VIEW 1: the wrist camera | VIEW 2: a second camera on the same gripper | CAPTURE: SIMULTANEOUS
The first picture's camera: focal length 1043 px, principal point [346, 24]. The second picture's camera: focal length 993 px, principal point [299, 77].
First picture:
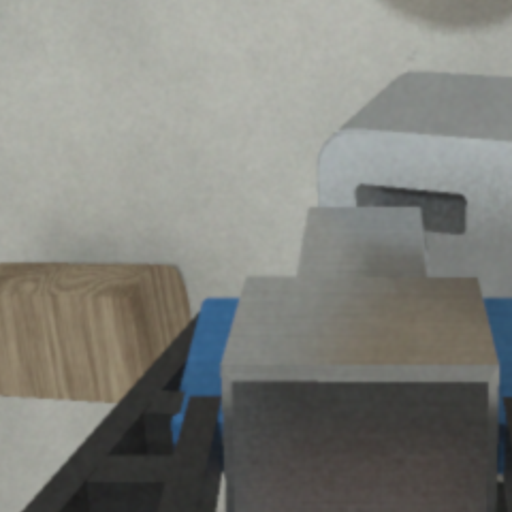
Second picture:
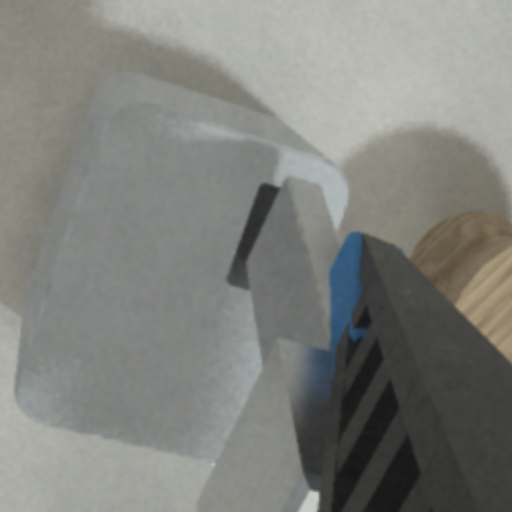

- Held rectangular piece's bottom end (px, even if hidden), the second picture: [282, 224]
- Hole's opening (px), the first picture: [410, 209]
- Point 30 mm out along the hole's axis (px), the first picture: [350, 292]
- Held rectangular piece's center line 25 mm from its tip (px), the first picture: [363, 297]
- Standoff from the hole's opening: 8 mm
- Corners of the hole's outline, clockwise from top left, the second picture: [260, 181], [299, 193], [262, 294], [224, 283]
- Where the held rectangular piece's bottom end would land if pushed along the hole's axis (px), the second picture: [272, 210]
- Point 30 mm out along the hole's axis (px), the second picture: [304, 303]
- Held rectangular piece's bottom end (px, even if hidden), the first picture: [364, 224]
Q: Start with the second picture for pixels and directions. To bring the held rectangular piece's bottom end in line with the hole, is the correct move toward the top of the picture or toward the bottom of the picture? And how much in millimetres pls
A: Down, 5 mm
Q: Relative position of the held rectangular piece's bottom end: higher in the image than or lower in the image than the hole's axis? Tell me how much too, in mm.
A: Higher, 5 mm
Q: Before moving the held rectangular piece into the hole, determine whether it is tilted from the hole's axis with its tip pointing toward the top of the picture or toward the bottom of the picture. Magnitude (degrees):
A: Up, 16°
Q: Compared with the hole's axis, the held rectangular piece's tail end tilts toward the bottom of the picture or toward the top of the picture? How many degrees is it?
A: Down, 16°
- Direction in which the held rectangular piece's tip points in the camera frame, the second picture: [-0.14, -0.40, 0.90]
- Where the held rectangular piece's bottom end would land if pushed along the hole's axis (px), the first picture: [380, 205]
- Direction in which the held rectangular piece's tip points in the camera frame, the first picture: [0.02, -0.17, 0.98]
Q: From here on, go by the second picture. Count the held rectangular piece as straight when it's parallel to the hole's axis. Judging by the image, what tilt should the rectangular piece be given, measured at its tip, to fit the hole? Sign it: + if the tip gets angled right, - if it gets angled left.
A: -5°
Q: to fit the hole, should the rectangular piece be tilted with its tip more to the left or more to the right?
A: left
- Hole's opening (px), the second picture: [261, 238]
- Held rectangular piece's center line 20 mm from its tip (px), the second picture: [301, 303]
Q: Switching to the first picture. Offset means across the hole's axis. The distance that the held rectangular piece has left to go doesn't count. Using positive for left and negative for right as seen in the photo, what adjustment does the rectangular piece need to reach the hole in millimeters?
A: -5 mm
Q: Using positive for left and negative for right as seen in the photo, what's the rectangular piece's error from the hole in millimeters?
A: +5 mm
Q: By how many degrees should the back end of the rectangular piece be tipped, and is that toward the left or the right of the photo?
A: 17°, toward the left.
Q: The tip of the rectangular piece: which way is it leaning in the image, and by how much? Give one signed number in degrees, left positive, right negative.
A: 17°
